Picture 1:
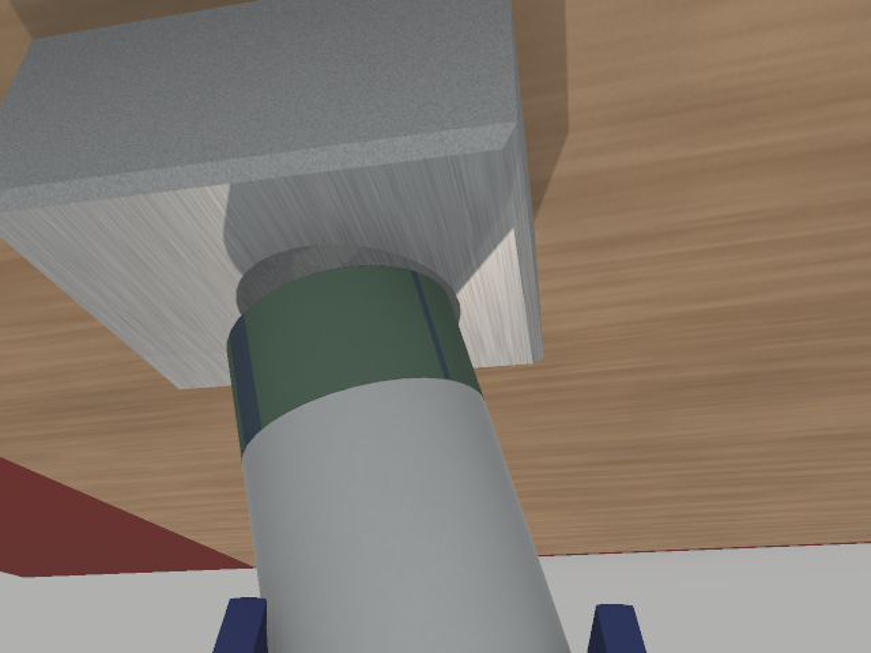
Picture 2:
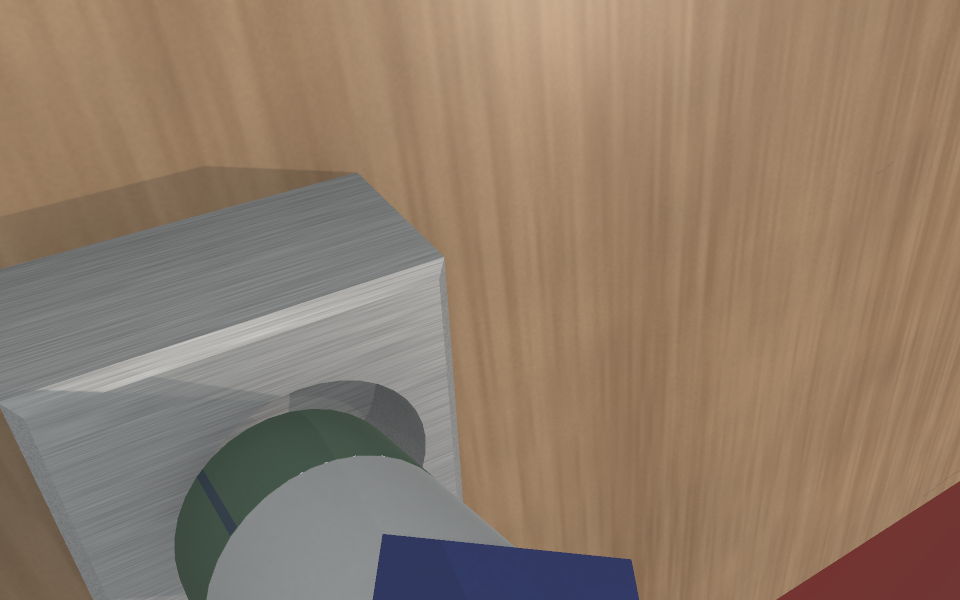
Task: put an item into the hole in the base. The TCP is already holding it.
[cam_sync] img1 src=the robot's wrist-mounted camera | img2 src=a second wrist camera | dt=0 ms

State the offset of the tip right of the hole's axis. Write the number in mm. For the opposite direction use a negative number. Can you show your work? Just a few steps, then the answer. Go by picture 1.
Tip at (342, 333), hole at (349, 312)
Gap along the axis ≈ 6.9 mm
Pushed straight in, it lands at (346, 294)
Its miss has a component of 4.9 px left
Scale that way ≈ 6.49 px/mm
Offset = 4.9 / 6.49 = 0.8 mm
Answer: -0.8
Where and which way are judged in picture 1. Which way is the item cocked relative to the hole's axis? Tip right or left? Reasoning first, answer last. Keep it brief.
Tip at (342, 333)
30 mm back along its center line: (390, 532)
If it were straight, that would be at (322, 541)
The difference has a component of 67.0 px right
At about 8.04 px/mm, that's 67.0 / 8.04 = 8.3 mm
Its rear end leans asin(8.3 / 30) = 16° that way, so its tip points left
Answer: left
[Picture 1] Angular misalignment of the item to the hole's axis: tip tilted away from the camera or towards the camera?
away
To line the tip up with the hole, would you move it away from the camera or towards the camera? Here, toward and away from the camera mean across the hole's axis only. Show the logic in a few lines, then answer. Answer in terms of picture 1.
Picture 1: tip at (342, 333), hole at (349, 312)
Picture 2: tip at (298, 522), hole at (317, 481)
Let g be the gap along the axis, d the offset away from picture 1's camera, and s the offset to the right in picture 1
s ≈ -0.7 mm
In picture 1 it looks 3.2 mm out along the axis: 0.85 g + 0.52 d = 3.2
In picture 2 it looks -4.8 mm across the axis (right is positive): 0.85 d + 0.52 s = -4.8
Solving: g = 7.0 mm, d = -5.2 mm
Answer: away
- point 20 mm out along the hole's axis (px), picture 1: (338, 430)
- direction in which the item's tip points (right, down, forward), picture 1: [-0.27, -0.83, 0.49]
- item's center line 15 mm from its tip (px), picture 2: (338, 575)
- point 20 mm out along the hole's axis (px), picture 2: (371, 580)
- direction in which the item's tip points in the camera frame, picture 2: [-0.50, -0.22, 0.84]
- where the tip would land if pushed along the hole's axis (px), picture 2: (282, 490)
